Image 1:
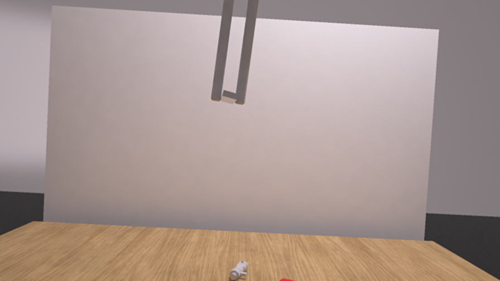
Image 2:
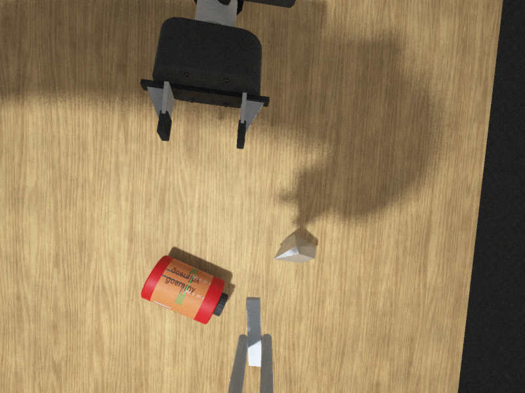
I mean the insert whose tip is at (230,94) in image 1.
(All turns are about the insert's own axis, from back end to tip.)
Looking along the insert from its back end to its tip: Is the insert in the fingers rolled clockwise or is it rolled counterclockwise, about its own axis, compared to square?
Counterclockwise
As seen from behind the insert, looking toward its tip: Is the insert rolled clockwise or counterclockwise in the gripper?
Counterclockwise
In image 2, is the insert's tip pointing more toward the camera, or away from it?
Toward
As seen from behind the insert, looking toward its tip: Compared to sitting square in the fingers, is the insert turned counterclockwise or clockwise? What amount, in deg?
Counterclockwise, 8°
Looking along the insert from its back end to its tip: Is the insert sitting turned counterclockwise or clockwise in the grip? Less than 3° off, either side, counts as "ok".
Counterclockwise
